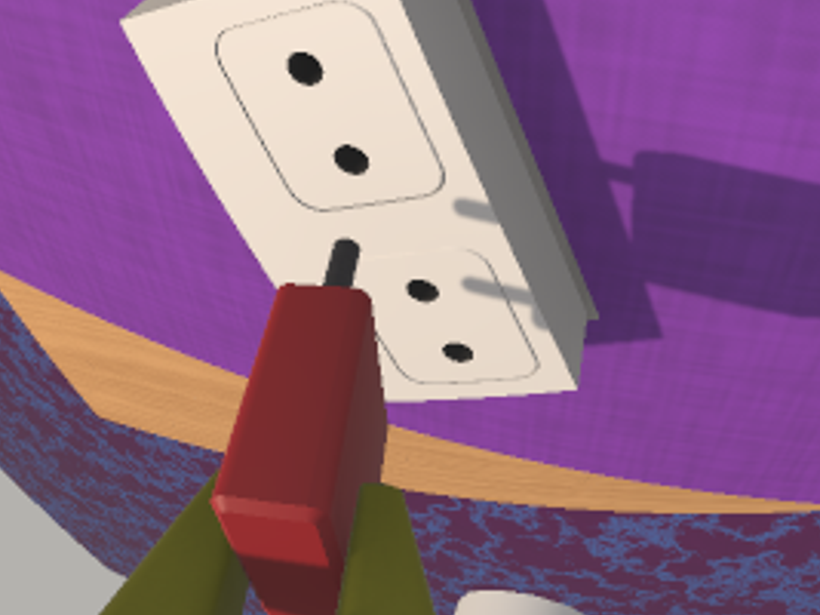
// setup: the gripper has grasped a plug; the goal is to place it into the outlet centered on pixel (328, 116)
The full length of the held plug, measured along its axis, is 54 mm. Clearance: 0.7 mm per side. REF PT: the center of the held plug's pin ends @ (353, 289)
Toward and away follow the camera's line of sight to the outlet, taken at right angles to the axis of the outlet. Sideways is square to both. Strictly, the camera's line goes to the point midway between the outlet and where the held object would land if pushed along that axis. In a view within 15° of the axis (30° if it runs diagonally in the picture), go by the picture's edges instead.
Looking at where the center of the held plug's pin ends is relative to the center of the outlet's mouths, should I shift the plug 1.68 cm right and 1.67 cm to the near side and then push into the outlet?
Not yet. That move goes the wrong way. Swing the plug's rear end 7 deg left and 7 deg to the far side, pivoting on its tip. Twist it 20 deg counterclockwise, as seen from its rear end. Move the plug 1.68 cm left and 1.67 cm to the near side. Then guide it straight in.
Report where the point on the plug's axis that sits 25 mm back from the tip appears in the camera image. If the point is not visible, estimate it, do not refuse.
(327, 404)
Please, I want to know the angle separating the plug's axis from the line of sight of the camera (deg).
45
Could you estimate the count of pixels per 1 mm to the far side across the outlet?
4.5
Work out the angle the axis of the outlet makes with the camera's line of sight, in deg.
41
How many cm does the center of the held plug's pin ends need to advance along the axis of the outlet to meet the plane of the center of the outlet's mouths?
1.76 cm
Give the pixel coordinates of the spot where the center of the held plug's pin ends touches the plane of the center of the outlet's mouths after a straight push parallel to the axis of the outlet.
(382, 221)
